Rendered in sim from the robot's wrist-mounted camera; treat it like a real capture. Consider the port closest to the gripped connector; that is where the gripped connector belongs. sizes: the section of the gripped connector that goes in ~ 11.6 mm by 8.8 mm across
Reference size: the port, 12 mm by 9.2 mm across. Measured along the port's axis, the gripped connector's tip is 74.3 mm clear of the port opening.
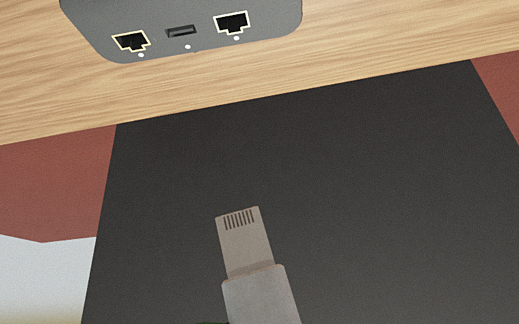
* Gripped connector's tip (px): (237, 214)
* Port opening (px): (232, 21)
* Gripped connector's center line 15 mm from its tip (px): (252, 274)
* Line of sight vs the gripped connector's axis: 74°
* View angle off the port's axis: 42°
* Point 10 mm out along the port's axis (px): (232, 40)
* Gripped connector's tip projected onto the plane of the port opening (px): (229, 22)
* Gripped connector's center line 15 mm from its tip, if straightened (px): (239, 276)
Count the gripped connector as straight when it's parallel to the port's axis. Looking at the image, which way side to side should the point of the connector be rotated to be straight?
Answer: Right
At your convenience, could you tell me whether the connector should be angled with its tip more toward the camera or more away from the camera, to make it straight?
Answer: Toward
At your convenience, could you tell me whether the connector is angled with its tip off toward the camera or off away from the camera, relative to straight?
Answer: Away
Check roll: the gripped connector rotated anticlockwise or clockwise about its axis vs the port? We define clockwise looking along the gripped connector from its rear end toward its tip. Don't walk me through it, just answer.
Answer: Clockwise
